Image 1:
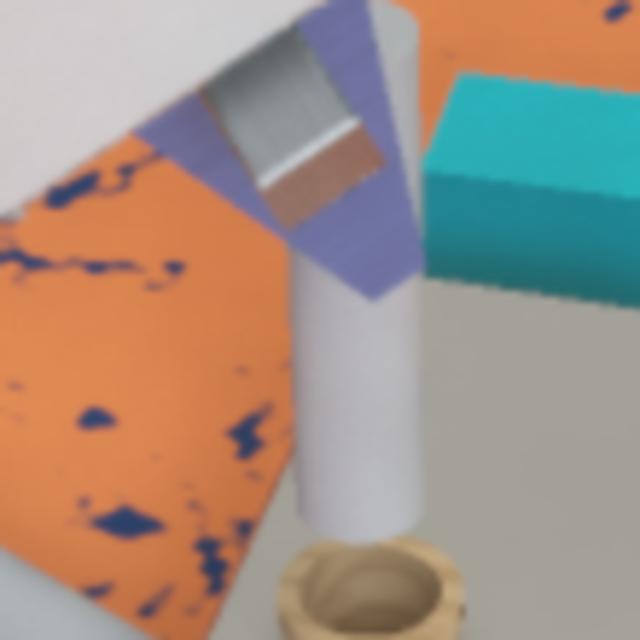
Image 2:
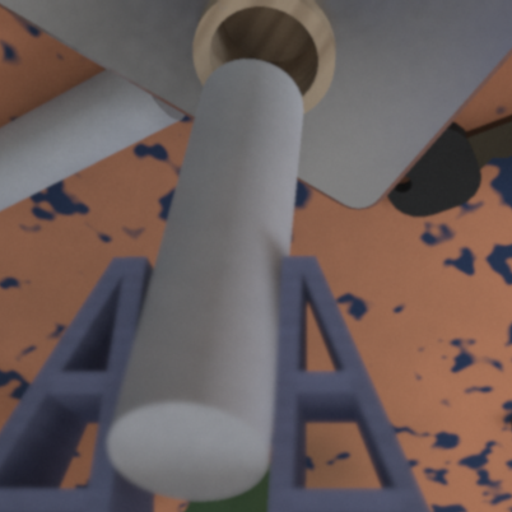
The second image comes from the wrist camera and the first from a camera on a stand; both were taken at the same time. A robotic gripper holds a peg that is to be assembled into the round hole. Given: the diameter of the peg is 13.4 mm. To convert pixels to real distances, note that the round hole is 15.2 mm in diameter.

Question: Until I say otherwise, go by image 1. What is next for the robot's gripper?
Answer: Move the peg 1 mm right. Then push it straight in.
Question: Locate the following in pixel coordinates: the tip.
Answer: [360, 502]
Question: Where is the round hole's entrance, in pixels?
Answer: [370, 590]
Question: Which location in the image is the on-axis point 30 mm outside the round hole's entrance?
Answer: [364, 362]
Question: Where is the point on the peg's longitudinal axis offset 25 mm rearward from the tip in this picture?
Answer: [355, 306]
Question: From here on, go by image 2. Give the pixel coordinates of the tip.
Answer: [252, 107]
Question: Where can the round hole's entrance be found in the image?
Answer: [264, 59]
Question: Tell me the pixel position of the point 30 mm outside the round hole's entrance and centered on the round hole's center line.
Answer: [242, 183]
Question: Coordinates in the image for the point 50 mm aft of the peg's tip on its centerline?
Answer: [199, 393]
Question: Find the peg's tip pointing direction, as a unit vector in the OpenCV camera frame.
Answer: [0.01, -0.71, 0.71]
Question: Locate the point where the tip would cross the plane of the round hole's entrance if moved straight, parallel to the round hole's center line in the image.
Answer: [260, 64]
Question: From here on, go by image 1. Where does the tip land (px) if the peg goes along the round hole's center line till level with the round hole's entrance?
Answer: [362, 588]
